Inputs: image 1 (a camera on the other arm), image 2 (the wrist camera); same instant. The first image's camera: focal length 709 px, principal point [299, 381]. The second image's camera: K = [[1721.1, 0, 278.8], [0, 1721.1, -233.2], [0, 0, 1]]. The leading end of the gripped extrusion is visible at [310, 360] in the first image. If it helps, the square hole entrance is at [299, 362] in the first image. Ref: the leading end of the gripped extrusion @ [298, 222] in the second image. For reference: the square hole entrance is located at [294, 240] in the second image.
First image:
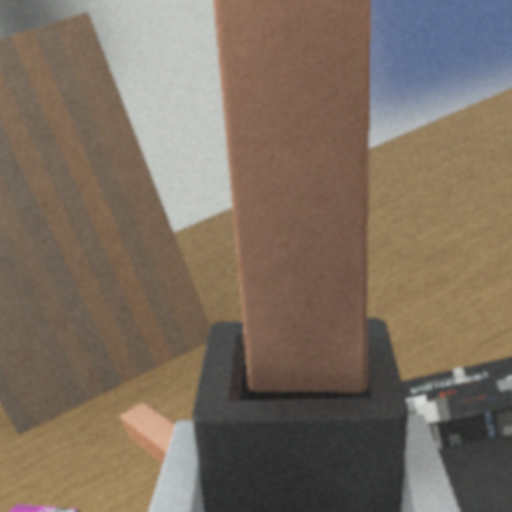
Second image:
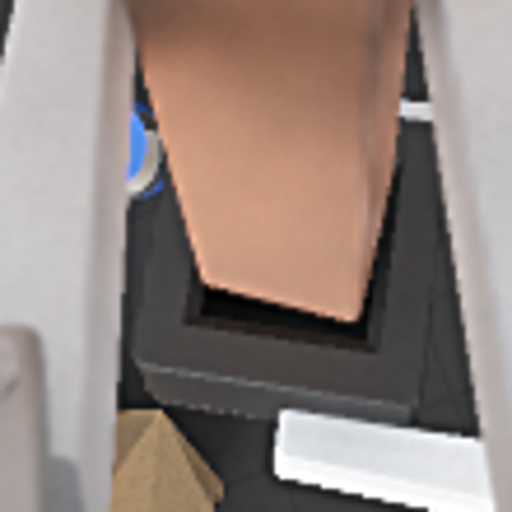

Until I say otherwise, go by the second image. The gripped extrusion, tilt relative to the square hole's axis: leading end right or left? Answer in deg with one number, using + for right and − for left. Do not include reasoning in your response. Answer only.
0
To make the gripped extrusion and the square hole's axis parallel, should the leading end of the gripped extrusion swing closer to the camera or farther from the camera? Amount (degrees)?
1 degree closer
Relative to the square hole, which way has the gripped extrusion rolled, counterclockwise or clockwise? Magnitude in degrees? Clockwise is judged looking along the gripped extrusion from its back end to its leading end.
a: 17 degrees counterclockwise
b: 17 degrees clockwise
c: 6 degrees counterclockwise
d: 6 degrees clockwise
d
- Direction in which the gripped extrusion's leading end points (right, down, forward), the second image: [0.03, 0.49, 0.87]
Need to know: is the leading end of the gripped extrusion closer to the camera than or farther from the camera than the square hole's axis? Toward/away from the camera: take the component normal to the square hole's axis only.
Farther
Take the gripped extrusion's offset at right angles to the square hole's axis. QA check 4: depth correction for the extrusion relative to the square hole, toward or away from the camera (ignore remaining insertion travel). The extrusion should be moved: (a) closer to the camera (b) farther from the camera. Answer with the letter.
a
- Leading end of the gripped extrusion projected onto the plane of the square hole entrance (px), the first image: [310, 362]
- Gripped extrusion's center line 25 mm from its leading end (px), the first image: [305, 226]
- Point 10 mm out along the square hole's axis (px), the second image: [293, 217]
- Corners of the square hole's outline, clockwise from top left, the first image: [244, 337], [351, 334], [360, 392], [238, 395]
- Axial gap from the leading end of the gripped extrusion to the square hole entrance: 0.4 mm
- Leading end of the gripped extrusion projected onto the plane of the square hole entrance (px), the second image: [298, 223]
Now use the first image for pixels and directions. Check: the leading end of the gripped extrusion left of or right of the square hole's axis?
Right
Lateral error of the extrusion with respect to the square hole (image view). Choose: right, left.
Right
